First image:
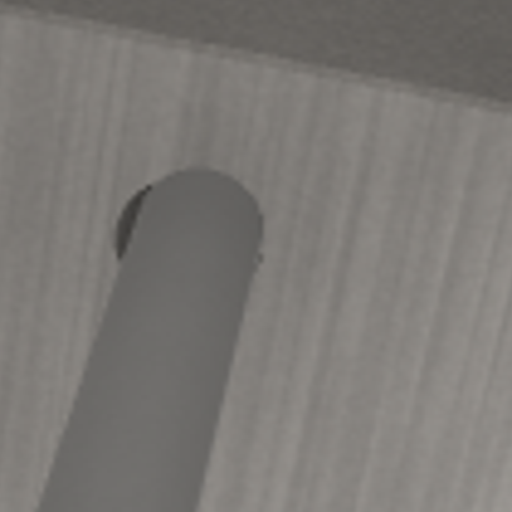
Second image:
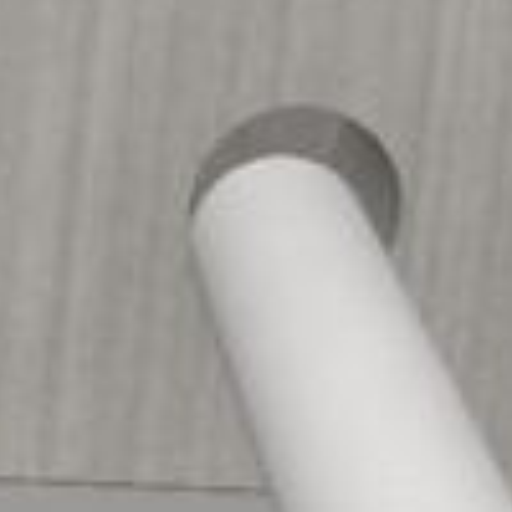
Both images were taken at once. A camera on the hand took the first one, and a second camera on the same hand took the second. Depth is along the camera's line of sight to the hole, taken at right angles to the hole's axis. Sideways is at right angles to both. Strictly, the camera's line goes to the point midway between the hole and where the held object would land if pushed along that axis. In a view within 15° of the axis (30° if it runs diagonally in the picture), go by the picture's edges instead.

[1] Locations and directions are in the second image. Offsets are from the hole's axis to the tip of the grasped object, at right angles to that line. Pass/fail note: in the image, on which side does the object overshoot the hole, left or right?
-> Left

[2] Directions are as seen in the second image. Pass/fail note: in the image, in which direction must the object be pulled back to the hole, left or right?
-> Right

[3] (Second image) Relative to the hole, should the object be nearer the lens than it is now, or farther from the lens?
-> Nearer

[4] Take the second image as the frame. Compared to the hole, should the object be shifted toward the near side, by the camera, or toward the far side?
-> Toward the near side, 1.4 mm.
